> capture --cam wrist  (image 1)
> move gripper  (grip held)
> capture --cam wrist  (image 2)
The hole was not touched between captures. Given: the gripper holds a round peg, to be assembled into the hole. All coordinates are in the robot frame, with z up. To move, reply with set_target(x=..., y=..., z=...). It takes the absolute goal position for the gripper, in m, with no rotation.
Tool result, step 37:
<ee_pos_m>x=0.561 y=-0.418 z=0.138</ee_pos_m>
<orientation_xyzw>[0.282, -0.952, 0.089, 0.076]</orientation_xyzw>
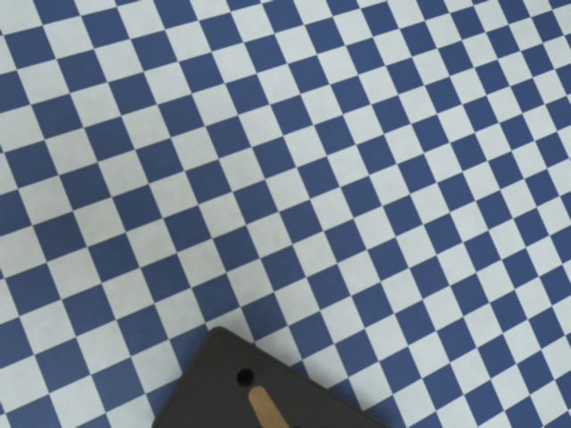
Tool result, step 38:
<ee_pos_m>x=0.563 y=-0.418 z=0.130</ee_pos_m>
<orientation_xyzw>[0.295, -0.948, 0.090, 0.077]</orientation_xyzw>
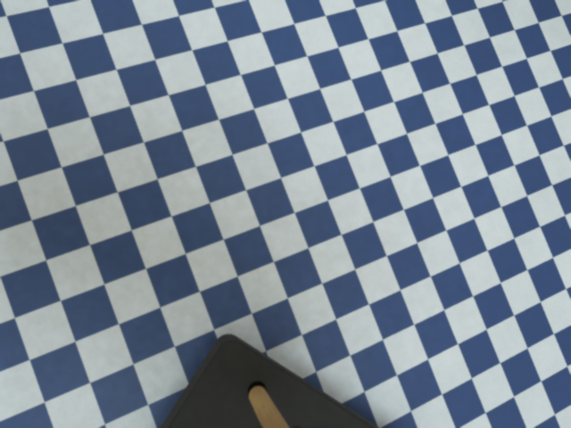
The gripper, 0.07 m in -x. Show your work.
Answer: Now at x=0.563 y=-0.418 z=0.130
Move by x=-0.070 y=0.000 z=0.000
x: 0.563 - 0.070 = 0.493
y: -0.418 + 0.000 = -0.418
z: 0.130 + 0.000 = 0.130
Answer: set_target(x=0.493, y=-0.418, z=0.130)

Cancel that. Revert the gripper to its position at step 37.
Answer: set_target(x=0.561, y=-0.418, z=0.138)
